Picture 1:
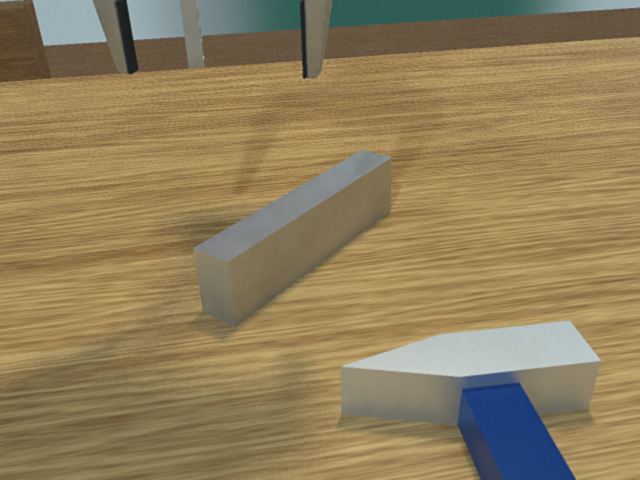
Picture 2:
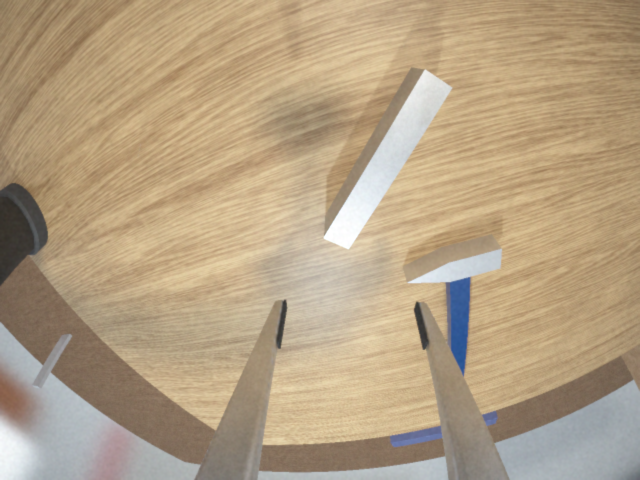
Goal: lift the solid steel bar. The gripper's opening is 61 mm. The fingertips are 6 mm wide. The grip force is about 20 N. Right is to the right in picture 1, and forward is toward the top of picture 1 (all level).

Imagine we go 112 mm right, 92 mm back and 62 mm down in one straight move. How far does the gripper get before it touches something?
All the way
